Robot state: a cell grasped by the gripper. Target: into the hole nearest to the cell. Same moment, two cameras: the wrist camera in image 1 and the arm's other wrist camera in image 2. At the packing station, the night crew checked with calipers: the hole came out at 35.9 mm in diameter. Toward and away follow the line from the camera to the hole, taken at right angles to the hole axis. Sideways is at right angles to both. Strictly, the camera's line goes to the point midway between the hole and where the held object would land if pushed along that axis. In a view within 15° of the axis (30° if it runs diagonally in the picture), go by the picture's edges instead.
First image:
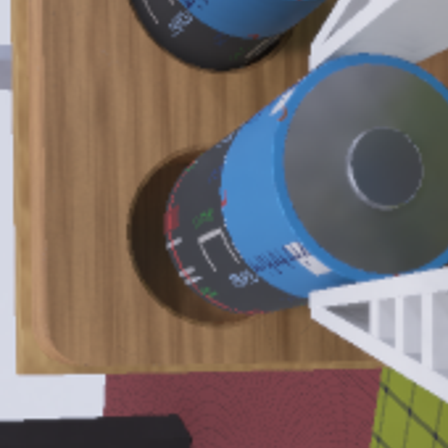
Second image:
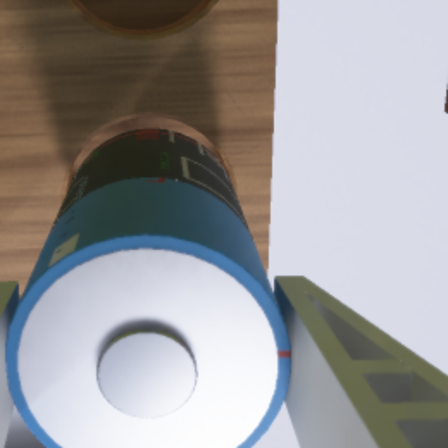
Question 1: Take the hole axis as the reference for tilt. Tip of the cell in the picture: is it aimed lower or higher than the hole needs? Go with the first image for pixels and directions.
lower
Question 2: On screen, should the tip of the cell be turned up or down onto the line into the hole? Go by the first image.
up
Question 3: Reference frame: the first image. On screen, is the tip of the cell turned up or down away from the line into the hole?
down
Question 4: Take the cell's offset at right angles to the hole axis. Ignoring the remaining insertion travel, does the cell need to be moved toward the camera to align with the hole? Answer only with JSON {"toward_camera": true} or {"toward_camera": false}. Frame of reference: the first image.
{"toward_camera": true}
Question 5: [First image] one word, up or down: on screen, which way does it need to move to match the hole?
up
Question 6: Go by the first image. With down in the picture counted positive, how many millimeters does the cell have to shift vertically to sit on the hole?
-1 mm
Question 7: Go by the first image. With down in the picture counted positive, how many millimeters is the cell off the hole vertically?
1 mm
